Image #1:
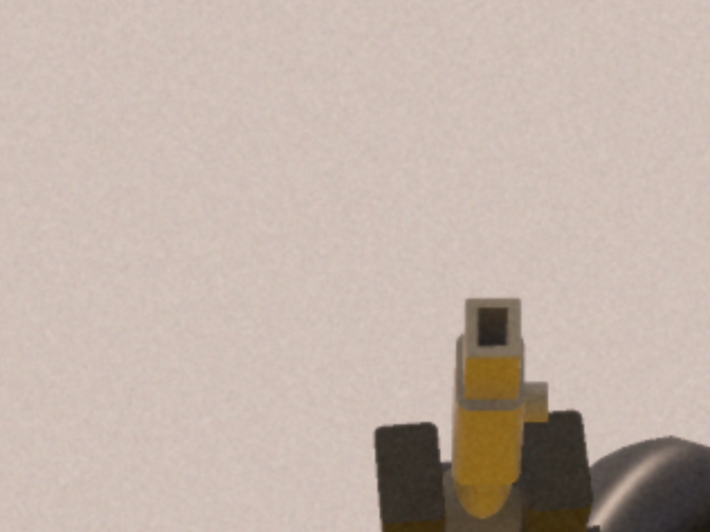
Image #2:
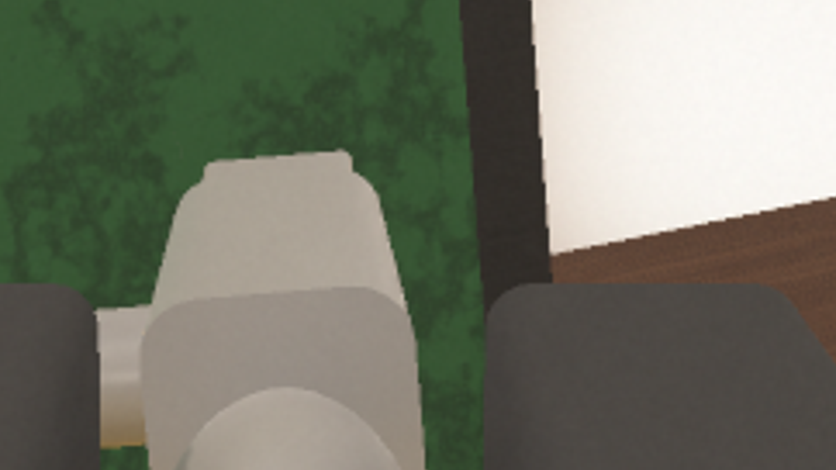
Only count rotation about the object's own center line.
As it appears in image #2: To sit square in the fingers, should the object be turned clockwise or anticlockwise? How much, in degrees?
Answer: 5° clockwise

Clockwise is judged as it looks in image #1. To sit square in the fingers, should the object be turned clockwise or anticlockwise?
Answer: Anticlockwise

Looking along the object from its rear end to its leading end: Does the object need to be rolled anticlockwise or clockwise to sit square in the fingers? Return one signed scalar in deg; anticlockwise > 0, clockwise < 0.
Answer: -5
